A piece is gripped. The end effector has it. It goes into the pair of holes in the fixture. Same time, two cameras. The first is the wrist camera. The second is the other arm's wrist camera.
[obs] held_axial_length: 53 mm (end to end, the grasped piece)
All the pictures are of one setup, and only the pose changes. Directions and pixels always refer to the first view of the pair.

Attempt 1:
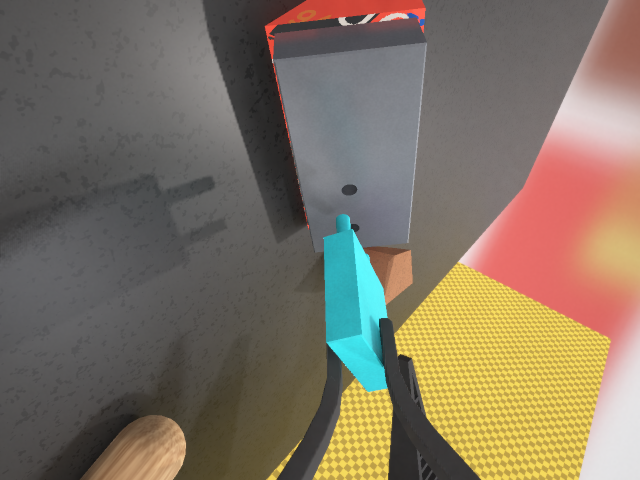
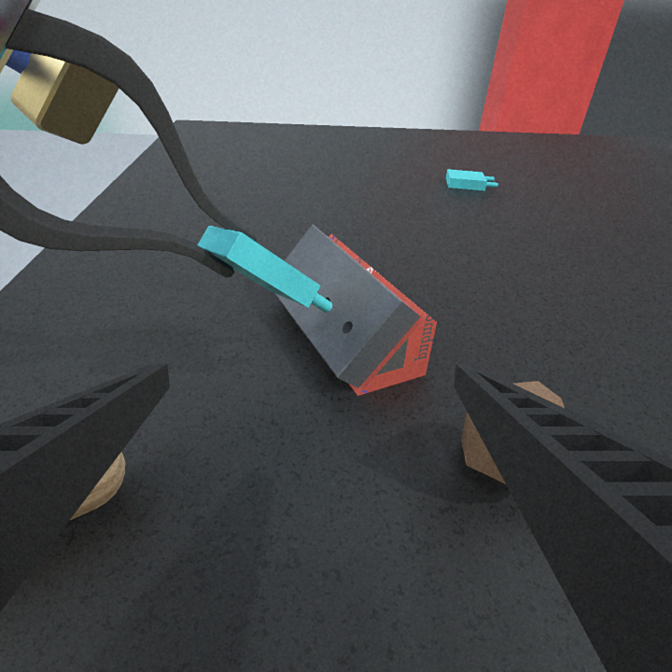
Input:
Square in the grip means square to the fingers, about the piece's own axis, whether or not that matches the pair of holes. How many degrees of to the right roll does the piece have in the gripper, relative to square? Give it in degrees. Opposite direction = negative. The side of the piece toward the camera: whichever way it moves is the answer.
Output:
-16.1

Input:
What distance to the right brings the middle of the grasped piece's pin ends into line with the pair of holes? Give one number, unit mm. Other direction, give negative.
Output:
0

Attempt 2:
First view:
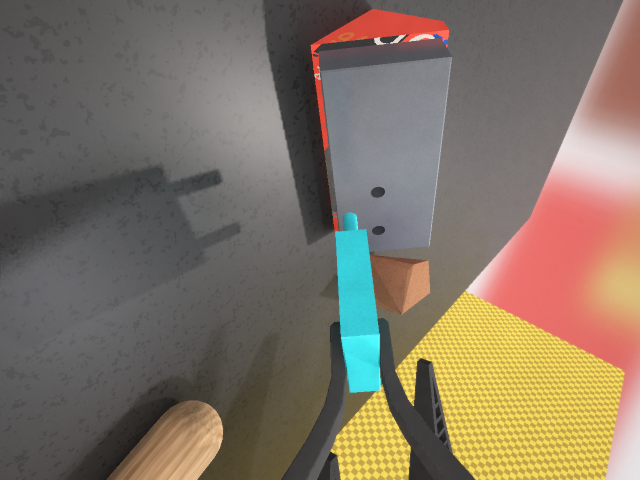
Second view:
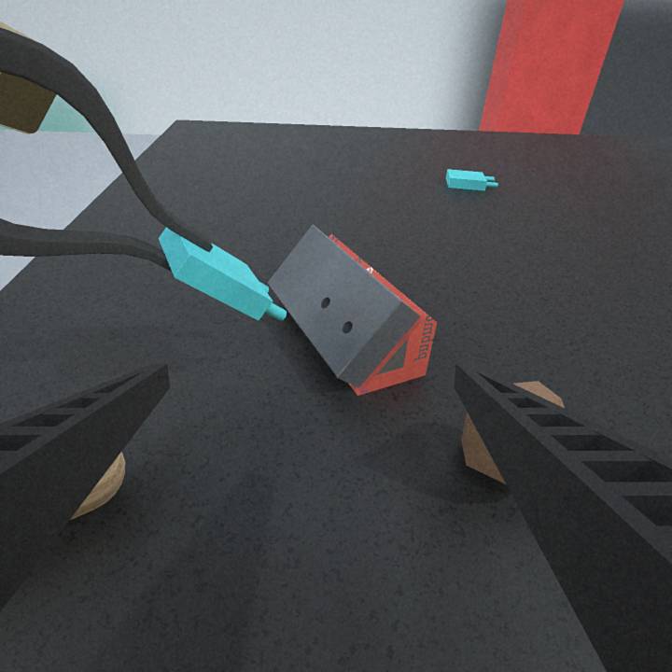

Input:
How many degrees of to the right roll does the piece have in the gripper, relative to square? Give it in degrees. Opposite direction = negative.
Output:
0.0

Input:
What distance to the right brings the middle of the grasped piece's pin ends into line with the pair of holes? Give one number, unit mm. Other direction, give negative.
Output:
13

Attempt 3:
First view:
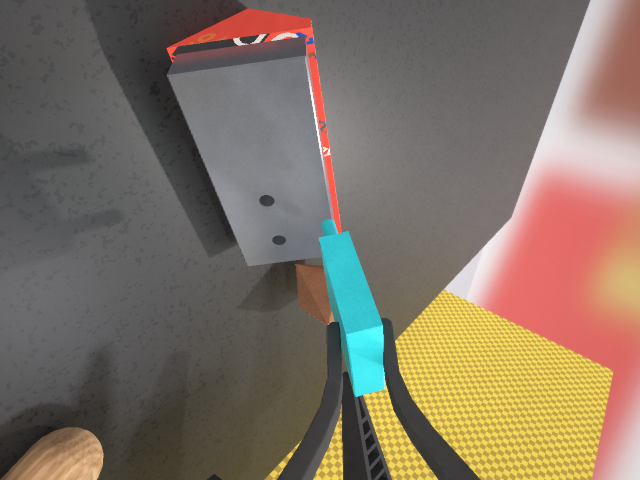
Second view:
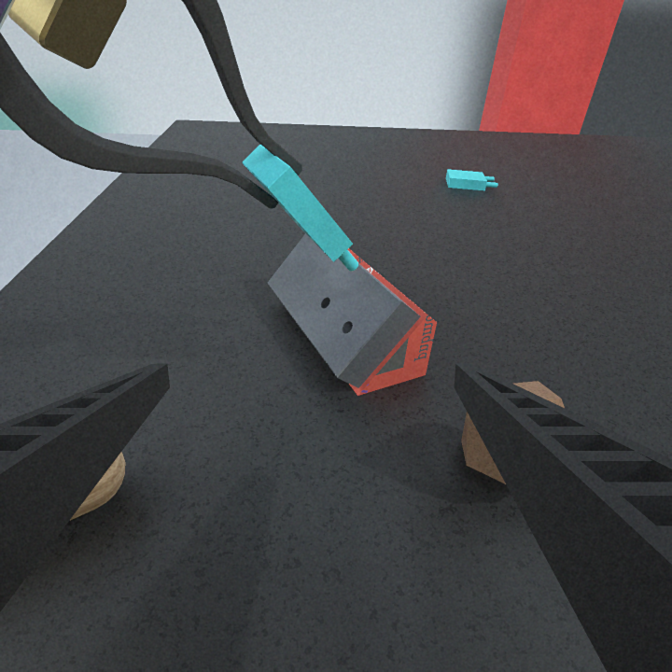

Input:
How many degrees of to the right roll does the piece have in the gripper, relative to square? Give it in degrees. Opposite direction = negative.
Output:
-0.3

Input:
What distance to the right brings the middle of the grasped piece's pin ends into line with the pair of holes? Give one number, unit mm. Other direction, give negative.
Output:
-23

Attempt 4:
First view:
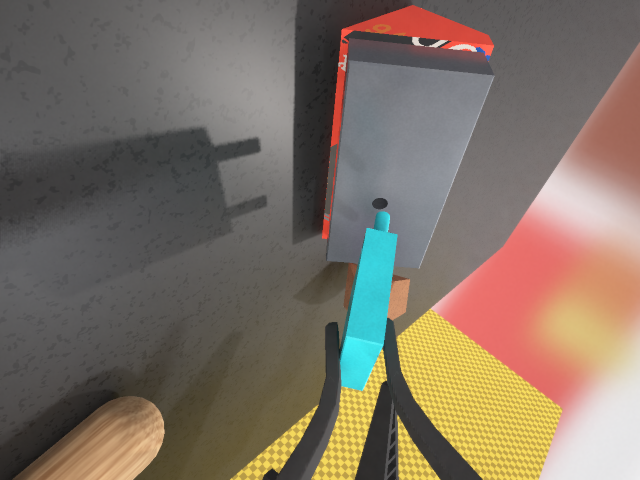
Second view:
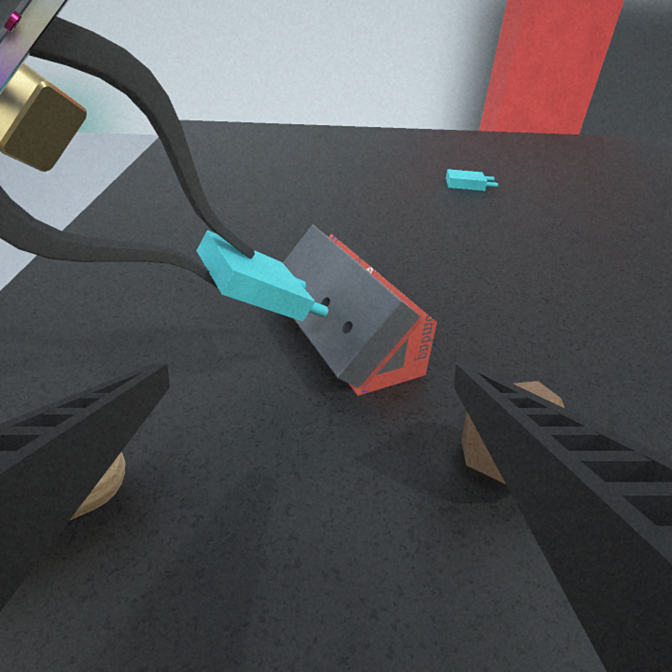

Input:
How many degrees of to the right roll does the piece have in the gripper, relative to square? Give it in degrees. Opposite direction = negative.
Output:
11.0

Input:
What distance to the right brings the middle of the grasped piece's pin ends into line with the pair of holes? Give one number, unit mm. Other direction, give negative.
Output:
-1

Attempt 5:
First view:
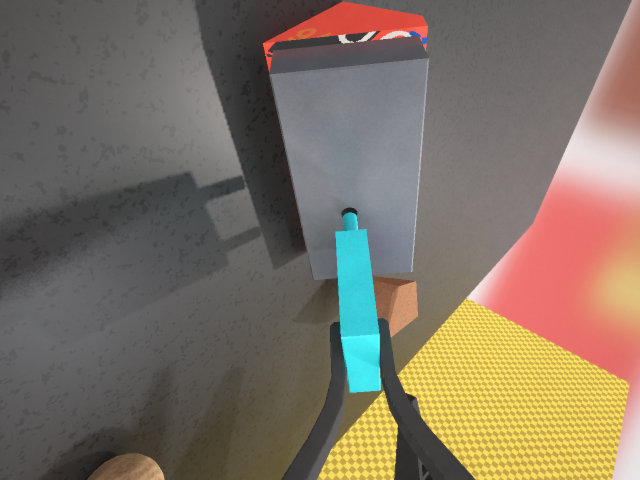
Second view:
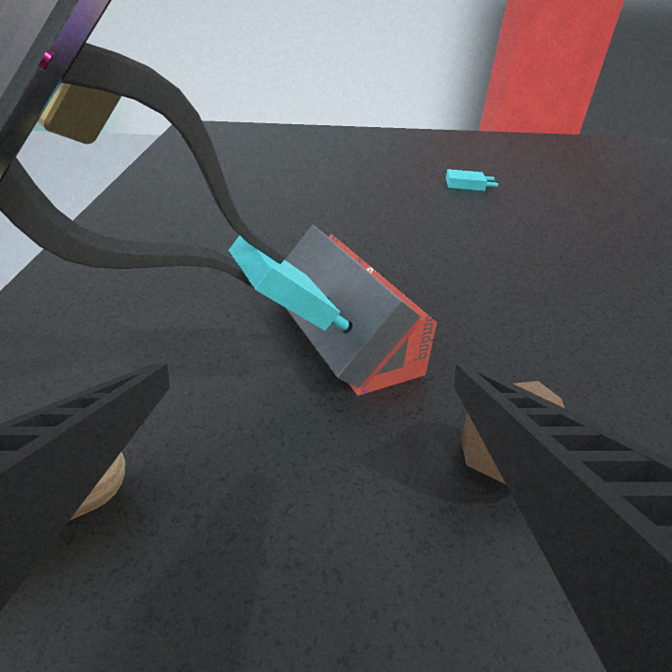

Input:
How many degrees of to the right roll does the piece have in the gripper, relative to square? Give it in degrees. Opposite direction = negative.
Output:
0.0

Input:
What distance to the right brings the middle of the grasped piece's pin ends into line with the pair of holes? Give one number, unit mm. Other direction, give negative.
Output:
0
